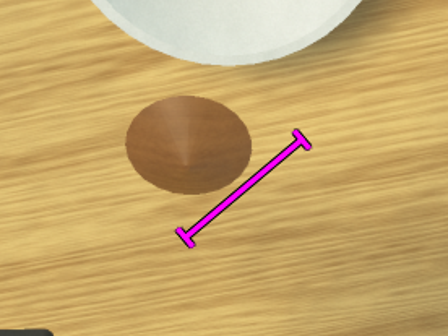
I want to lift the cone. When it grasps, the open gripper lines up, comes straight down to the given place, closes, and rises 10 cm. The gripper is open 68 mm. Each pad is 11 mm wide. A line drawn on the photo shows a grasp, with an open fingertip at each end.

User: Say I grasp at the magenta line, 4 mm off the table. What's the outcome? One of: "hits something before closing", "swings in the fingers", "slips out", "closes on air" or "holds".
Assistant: closes on air
